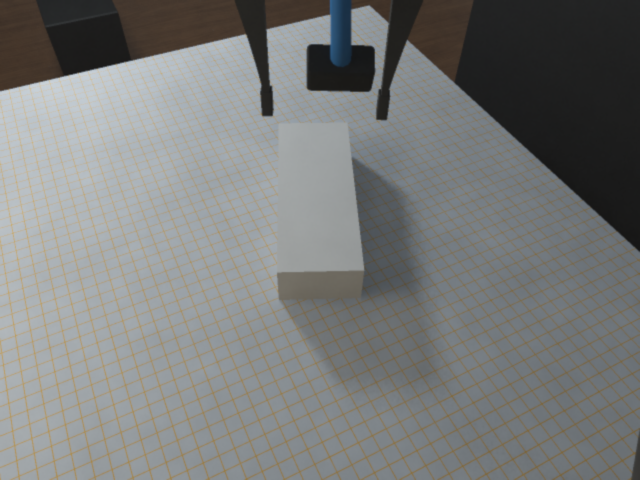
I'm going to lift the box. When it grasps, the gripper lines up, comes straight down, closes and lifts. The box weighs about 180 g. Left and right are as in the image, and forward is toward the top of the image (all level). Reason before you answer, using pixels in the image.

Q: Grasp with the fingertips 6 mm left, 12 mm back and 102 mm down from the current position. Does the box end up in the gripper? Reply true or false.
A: Open fingertips: (271, 199) and (361, 202)
Their height above the table: 25 mm
Way in: clear.
The fingers overlap it by 19 mm from their tips.
Width at the pads: 78 mm
Once gripped, the pads press on it head-on.
Weight: about 180 g
Center of mass: (316, 203), 2 mm horizontally from the middle of where it's gripped
The pads can hold that.
Answer: true
